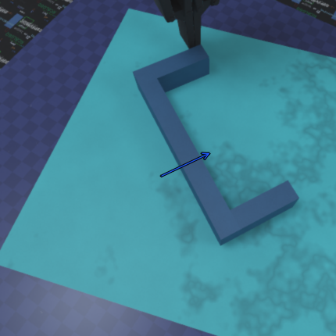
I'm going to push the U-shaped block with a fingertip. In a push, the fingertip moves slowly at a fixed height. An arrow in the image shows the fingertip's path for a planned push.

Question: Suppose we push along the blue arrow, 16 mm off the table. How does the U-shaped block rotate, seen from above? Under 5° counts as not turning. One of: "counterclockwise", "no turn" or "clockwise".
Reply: counterclockwise
